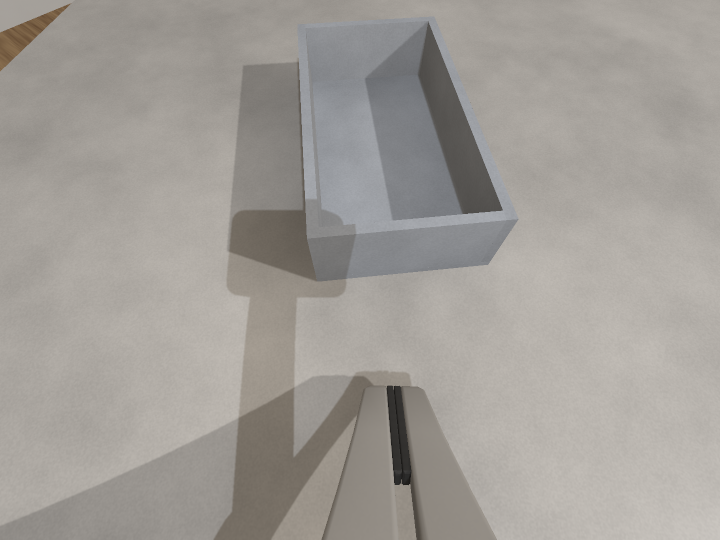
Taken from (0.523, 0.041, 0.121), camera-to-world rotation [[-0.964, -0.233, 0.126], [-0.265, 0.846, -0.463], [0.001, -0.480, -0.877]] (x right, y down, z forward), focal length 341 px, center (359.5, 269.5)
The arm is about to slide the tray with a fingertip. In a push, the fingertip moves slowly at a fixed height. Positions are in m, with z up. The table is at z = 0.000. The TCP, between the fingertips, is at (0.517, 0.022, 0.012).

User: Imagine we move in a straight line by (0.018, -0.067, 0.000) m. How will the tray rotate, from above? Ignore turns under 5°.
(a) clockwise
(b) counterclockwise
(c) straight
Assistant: c

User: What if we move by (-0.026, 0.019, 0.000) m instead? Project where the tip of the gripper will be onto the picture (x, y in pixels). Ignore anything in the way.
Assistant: (473, 487)

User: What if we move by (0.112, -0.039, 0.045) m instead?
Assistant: (50, 116)

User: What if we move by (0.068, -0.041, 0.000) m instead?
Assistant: (244, 234)

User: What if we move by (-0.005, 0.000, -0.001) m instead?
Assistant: (409, 396)
